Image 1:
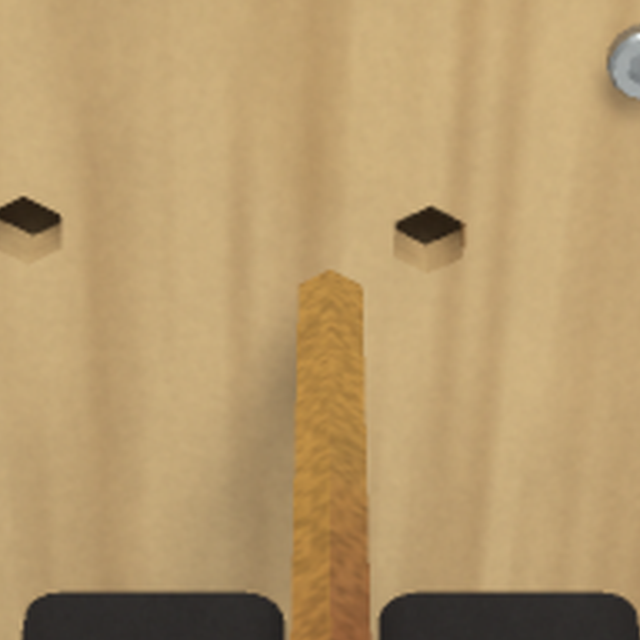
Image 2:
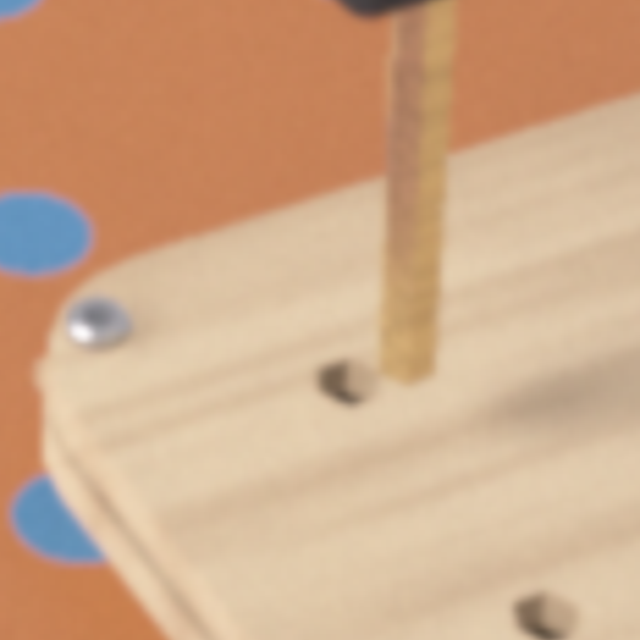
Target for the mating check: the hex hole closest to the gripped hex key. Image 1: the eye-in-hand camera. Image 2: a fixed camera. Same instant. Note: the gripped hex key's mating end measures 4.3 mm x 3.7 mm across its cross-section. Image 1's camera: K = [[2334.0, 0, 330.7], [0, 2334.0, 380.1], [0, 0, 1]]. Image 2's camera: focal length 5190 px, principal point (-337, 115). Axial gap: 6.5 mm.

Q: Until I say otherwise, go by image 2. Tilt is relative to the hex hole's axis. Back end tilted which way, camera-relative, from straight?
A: Toward the camera.

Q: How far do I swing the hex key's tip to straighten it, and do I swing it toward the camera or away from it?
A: 3°, toward the camera

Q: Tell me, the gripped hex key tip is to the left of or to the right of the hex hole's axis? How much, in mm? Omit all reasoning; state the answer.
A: right, 3.5 mm

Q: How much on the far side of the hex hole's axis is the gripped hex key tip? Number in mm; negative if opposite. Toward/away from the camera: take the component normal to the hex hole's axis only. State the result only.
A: -4.8

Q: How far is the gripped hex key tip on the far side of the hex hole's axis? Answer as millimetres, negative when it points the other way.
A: -4.8

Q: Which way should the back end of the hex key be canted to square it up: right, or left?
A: It should be canted right.

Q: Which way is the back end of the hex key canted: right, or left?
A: It's canted left.

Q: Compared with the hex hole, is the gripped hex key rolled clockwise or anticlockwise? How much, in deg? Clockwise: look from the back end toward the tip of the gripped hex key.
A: anticlockwise, 2°

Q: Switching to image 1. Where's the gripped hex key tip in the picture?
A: (330, 298)

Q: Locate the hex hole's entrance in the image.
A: (429, 240)

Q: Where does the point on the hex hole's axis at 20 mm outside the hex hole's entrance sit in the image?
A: (441, 444)

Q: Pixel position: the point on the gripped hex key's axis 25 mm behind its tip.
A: (330, 556)

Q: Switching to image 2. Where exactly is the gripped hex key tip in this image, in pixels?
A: (406, 366)

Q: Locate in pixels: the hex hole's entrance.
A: (350, 382)

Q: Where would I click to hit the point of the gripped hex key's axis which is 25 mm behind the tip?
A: (420, 81)

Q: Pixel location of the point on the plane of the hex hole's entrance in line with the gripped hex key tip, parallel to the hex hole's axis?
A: (396, 437)

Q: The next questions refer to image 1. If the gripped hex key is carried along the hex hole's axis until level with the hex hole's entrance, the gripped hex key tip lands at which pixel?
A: (330, 237)

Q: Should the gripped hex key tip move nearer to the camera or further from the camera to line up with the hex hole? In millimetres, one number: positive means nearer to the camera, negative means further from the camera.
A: -0.4
